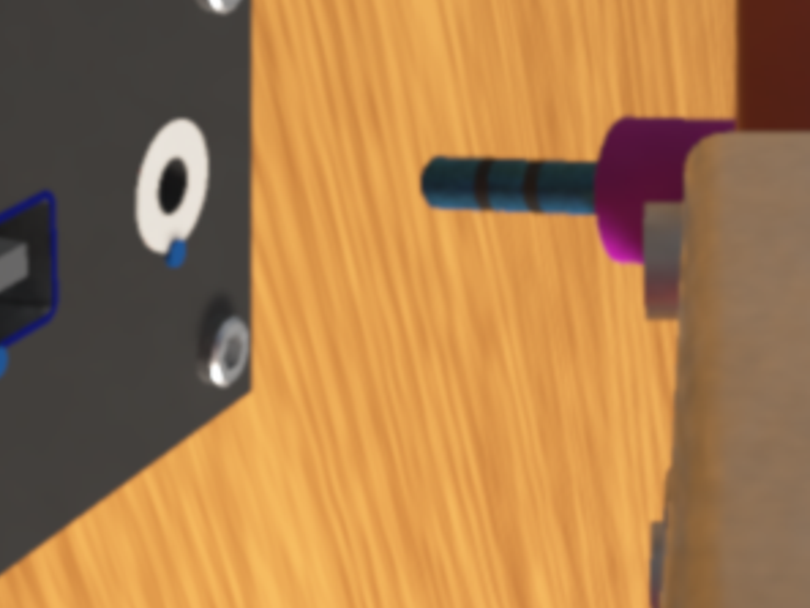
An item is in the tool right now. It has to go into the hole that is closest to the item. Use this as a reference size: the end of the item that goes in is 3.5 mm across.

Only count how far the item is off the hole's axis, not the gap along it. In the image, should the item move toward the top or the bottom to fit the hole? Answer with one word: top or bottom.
bottom
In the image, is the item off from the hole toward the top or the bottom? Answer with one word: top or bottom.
top
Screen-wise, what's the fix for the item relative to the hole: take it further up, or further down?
Take it further down on the screen.
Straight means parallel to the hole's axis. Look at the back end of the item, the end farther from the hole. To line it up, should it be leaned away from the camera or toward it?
Away
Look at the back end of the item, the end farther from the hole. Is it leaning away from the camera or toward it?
Toward it
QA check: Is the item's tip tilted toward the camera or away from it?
The tip is tilted 4° away from the camera.
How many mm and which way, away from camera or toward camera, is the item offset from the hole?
0.7 mm toward the camera.
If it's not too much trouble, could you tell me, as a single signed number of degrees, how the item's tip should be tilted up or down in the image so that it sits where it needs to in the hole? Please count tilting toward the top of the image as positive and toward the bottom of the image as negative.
+7°
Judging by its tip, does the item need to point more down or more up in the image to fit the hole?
up
